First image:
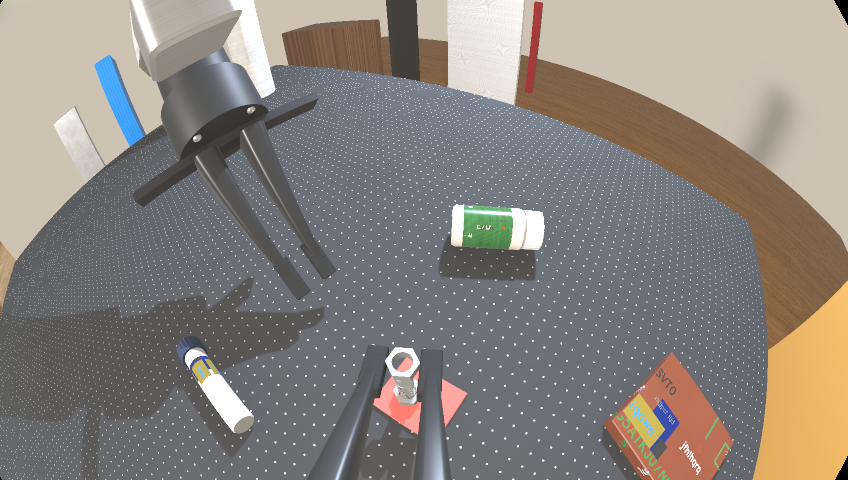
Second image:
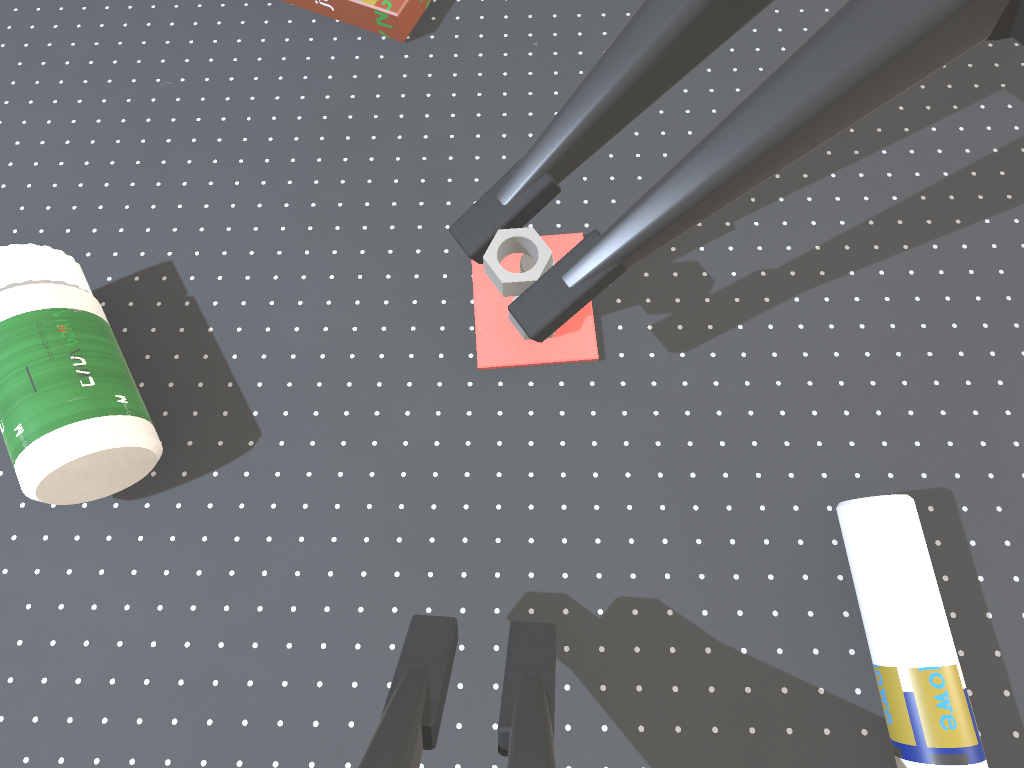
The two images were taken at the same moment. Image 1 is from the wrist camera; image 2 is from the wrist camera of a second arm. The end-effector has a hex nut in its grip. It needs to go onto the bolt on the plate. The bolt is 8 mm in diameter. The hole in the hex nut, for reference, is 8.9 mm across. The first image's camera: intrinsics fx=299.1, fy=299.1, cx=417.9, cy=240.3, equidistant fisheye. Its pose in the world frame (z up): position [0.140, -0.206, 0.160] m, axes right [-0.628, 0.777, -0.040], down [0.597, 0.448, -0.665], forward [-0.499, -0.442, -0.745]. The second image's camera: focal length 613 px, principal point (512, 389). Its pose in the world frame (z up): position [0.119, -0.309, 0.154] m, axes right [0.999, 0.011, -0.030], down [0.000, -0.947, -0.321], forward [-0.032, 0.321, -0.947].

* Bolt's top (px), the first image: (403, 379)
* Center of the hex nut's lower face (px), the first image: (404, 366)
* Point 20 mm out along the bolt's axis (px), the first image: (399, 365)
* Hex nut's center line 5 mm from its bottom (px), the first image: (402, 363)
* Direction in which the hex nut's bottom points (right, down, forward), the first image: [0.06, 0.66, 0.75]
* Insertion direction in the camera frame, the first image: [0.04, 0.67, 0.75]
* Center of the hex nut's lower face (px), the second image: (518, 270)
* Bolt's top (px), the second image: (537, 262)
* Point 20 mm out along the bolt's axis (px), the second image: (537, 209)
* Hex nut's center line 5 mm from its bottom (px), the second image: (517, 258)
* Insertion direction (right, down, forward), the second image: [0.03, 0.32, 0.95]
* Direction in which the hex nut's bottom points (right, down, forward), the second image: [0.02, 0.31, 0.95]
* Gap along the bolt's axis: 2 mm
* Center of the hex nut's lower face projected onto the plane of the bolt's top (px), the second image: (518, 275)
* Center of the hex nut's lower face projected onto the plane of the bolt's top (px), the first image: (404, 368)
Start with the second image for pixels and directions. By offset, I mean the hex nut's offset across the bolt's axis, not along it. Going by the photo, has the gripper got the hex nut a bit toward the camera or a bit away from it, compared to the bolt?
A bit toward the camera, 3 mm.
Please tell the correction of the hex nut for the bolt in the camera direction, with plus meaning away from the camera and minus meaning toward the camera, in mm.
+3 mm
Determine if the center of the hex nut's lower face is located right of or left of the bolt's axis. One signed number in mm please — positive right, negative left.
-4
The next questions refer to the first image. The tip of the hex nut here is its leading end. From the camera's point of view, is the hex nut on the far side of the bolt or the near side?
The far side
